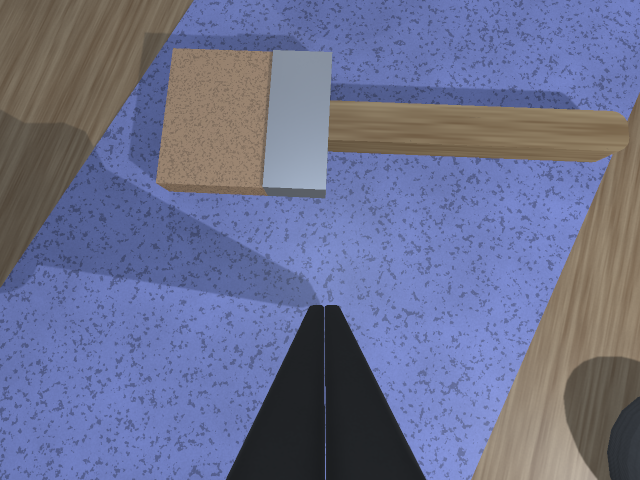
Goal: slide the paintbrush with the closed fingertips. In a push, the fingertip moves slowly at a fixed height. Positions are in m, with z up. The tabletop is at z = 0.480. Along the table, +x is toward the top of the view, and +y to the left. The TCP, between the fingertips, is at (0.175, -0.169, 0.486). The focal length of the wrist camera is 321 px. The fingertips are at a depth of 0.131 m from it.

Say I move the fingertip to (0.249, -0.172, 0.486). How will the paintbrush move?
It slides along with almost no turn.

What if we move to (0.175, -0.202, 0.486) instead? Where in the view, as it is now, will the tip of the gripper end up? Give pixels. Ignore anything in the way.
(405, 311)
